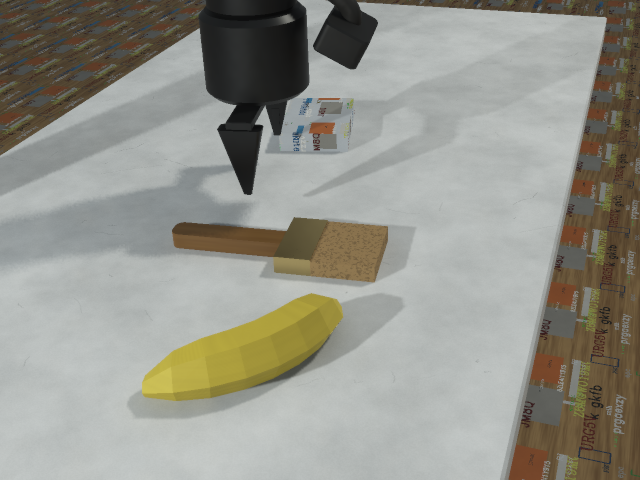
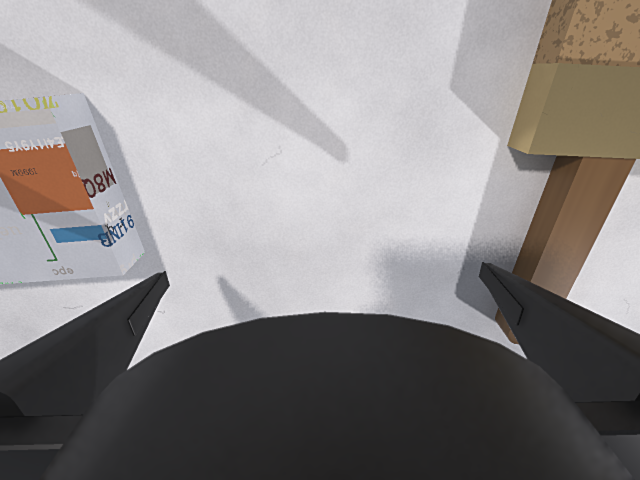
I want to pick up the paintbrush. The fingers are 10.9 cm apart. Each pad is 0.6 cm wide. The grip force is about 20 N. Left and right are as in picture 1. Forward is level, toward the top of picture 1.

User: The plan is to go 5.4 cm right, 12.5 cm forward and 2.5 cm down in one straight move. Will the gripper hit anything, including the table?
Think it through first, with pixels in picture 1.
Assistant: Path of the gripper's tip: [263, 162] to [329, 128]
Height above the table: 2.4 cm to -0.1 cm
After 4.0 cm, a finger hits the deck of cards at [293, 125].
Answer: Yes
